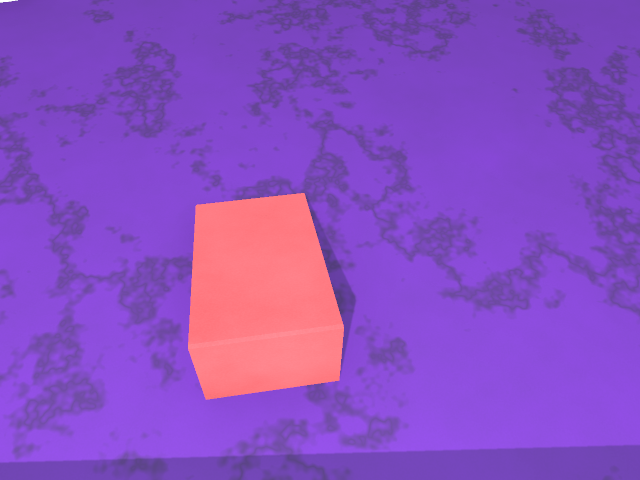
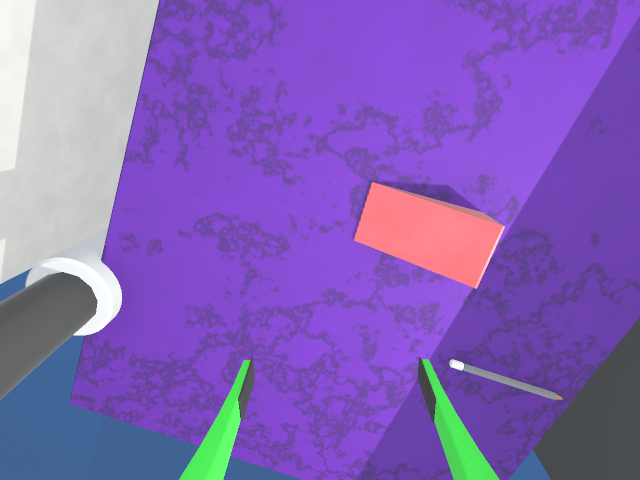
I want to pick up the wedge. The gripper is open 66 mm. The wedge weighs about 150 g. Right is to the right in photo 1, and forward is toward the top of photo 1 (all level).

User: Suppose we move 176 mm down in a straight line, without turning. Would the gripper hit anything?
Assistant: No
